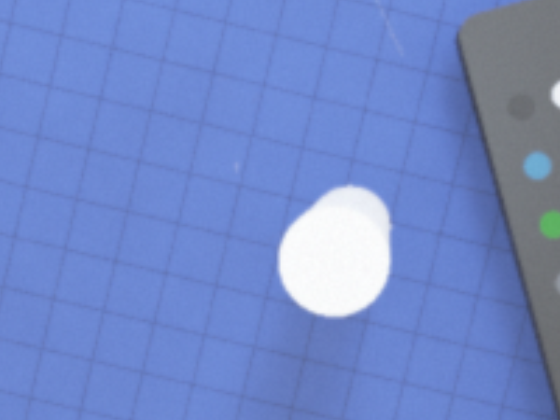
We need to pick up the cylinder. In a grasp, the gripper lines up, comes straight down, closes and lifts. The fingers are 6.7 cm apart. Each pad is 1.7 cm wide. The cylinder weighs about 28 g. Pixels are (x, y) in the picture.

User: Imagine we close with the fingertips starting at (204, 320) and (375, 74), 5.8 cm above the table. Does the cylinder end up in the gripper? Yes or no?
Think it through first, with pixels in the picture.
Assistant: Way in: clear.
The fingers overlap it by 2.2 cm from their tips.
They meet a corner or a slope.
That's too steep for friction to hold.
Answer: No
